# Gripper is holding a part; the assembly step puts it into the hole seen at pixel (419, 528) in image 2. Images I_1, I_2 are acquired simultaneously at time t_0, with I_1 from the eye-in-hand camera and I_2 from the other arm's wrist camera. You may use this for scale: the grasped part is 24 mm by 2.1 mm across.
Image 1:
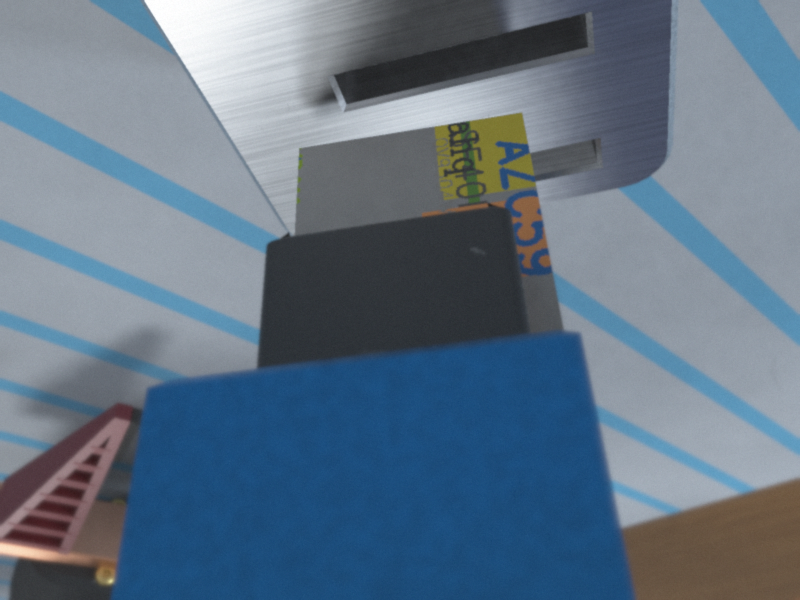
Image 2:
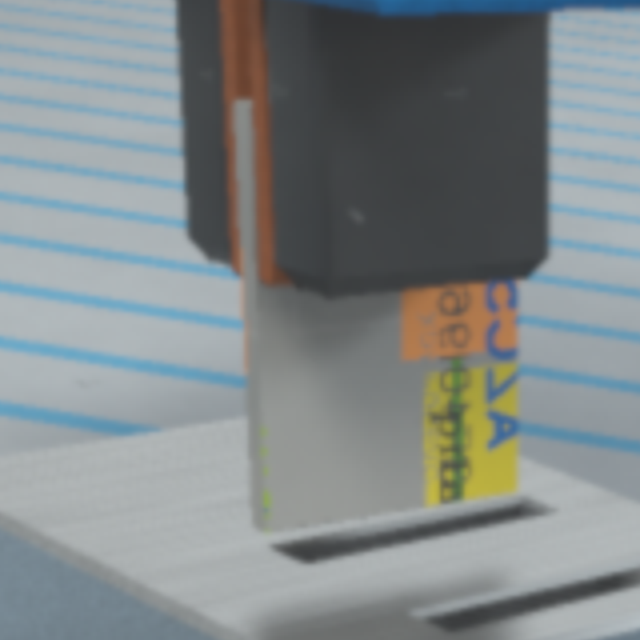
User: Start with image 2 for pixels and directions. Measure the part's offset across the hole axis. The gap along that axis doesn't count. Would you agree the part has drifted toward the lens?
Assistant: Yes
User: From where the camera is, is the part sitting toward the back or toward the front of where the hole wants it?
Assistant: front
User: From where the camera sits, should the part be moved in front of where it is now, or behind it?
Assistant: behind
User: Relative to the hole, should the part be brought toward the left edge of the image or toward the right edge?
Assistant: It should be brought toward the right edge.
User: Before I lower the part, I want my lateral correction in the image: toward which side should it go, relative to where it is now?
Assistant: The right.
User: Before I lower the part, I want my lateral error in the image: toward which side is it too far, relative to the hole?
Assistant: The left.
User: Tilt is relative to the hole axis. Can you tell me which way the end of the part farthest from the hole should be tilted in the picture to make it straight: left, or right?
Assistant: Right
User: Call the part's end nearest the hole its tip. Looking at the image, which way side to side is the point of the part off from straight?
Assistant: Right
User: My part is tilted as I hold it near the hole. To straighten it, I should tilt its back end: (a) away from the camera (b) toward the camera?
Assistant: b
